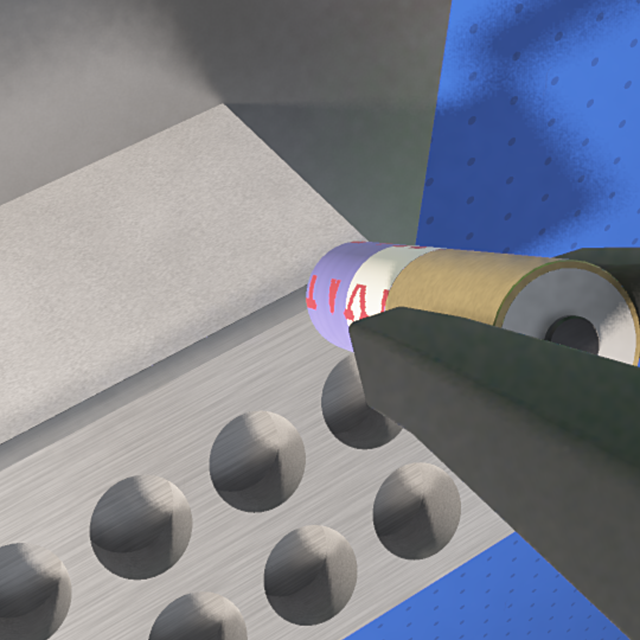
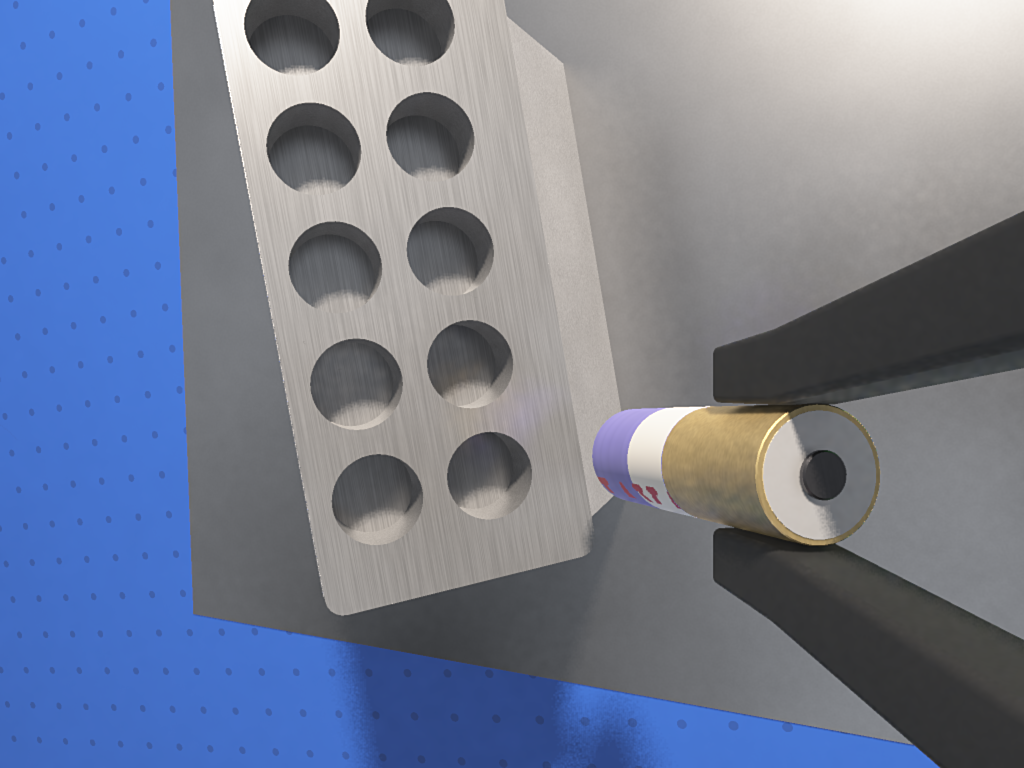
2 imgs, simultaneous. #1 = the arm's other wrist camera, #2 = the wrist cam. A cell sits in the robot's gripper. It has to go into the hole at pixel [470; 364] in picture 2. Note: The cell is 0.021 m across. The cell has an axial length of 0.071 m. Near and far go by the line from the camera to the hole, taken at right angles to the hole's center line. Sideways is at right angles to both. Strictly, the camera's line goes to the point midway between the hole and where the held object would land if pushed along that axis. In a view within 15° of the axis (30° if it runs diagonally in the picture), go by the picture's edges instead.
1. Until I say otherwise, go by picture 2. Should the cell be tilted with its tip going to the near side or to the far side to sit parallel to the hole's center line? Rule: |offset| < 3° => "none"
none
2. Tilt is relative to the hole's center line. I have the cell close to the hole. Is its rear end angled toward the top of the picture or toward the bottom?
Top
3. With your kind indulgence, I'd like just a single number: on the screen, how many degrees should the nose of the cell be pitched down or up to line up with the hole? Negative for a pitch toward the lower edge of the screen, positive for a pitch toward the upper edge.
+2°
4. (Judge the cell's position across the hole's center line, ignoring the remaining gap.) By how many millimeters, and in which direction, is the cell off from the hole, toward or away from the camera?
34 mm away from the camera
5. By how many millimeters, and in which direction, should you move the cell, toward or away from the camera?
34 mm toward the camera
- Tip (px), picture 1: (357,295)
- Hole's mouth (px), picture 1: (258,461)
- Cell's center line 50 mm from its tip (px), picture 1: (487,325)
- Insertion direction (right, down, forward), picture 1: [-0.26, 0.01, 0.97]
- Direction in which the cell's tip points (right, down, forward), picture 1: [-0.22, -0.02, 0.97]
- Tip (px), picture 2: (635,455)
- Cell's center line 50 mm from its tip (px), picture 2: (749,467)
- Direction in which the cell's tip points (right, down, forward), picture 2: [-0.25, 0.04, 0.97]
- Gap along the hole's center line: 26 mm
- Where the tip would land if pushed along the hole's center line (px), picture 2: (594,446)
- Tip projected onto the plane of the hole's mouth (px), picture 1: (309,288)
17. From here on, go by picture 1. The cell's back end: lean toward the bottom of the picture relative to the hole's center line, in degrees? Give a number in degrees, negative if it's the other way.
2
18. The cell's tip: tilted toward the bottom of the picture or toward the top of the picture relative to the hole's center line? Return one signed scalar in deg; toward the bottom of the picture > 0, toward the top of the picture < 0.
-2
